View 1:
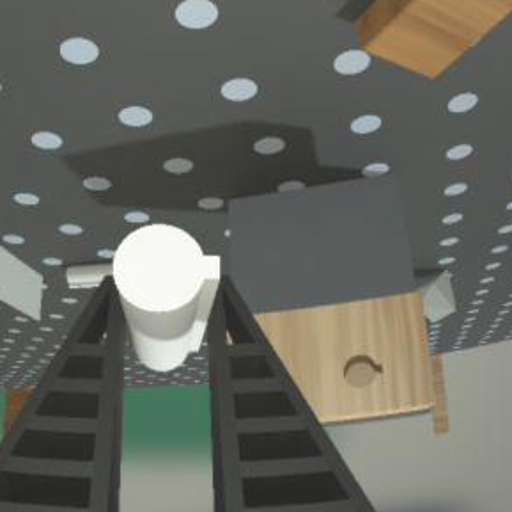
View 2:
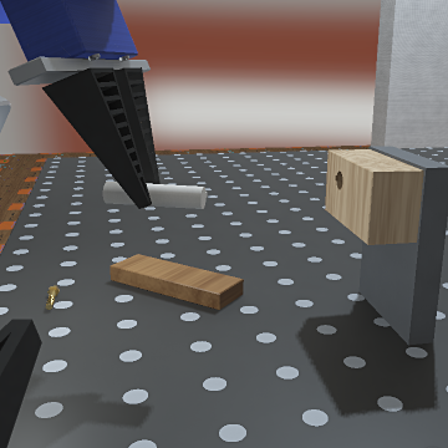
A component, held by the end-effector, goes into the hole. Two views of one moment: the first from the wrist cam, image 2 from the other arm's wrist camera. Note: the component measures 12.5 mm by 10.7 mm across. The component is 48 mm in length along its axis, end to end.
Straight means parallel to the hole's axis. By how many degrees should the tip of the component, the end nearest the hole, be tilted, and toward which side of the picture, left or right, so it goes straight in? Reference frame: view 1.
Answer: 19° to the right
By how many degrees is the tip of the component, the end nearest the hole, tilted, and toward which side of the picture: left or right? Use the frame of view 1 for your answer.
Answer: 19° to the left
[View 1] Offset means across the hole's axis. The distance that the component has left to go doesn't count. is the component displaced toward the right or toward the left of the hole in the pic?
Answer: toward the left
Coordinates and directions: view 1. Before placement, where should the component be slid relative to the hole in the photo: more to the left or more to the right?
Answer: It should be slid more to the right.
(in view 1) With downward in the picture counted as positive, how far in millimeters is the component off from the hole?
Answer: +2 mm
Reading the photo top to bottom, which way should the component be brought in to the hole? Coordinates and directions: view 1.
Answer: Toward the top
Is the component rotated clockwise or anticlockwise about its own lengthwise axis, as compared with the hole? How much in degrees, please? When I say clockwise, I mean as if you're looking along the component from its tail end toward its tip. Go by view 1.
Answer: 0 deg
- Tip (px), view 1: (162, 344)
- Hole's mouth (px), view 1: (360, 371)
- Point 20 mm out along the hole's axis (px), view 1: (359, 362)
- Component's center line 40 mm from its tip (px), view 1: (159, 286)
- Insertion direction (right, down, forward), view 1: [0.33, 0.47, 0.82]
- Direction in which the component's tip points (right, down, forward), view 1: [0.00, 0.49, 0.87]
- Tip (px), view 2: (203, 197)
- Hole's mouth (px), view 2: (339, 180)
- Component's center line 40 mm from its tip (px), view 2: (122, 193)
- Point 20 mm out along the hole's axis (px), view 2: (306, 181)
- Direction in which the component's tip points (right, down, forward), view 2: [0.99, 0.06, -0.10]
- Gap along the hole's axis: 82 mm
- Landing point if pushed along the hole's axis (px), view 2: (364, 192)
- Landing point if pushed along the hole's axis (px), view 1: (246, 387)
